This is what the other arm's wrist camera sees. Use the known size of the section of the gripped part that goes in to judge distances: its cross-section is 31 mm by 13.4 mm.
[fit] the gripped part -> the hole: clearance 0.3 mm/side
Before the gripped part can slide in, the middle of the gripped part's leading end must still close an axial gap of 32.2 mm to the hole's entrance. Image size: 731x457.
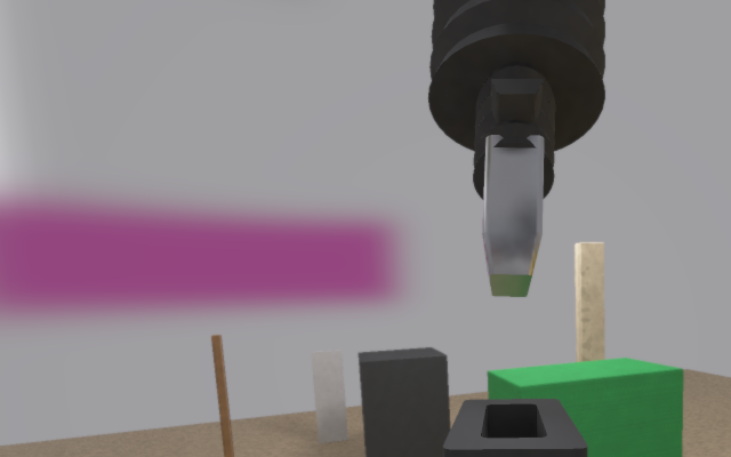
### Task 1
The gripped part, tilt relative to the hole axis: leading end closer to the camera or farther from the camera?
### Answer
closer

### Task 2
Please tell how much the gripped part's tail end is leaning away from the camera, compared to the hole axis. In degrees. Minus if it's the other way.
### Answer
10

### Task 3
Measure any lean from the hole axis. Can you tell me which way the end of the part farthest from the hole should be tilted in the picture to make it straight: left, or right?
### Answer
Left

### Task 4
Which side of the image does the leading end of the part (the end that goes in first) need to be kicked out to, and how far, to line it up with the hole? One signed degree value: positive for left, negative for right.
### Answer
-3°

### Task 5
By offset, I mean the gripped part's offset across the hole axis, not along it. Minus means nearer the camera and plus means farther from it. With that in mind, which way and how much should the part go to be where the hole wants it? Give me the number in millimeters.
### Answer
-6 mm

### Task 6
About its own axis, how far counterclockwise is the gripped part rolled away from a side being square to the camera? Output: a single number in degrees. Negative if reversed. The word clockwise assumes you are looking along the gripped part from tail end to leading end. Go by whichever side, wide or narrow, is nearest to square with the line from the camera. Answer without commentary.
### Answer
1

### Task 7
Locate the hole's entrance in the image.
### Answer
(512, 418)

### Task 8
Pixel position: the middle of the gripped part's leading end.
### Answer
(510, 286)

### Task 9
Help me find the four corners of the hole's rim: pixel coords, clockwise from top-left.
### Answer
(486, 404), (536, 403), (548, 437), (480, 438)

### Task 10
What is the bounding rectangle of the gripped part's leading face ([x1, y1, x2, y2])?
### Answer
[489, 274, 532, 297]

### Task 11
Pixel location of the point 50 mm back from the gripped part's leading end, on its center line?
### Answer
(515, 103)

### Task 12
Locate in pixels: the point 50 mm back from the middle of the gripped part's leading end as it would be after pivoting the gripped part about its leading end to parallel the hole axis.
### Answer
(506, 81)

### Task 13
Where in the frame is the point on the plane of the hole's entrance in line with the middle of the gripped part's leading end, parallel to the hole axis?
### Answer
(512, 412)

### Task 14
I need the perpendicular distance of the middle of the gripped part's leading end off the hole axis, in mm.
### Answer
6 mm
